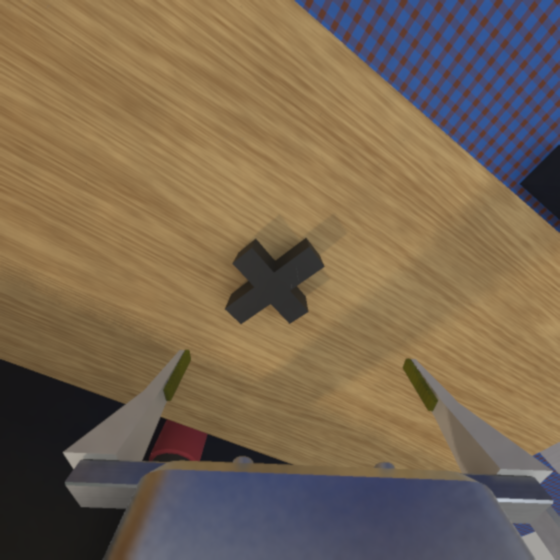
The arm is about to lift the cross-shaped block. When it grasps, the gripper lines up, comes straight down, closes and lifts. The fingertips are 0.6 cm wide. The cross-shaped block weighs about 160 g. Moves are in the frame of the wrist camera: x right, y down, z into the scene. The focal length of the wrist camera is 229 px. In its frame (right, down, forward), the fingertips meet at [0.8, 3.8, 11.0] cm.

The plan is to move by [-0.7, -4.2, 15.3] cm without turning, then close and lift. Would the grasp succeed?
Yes.
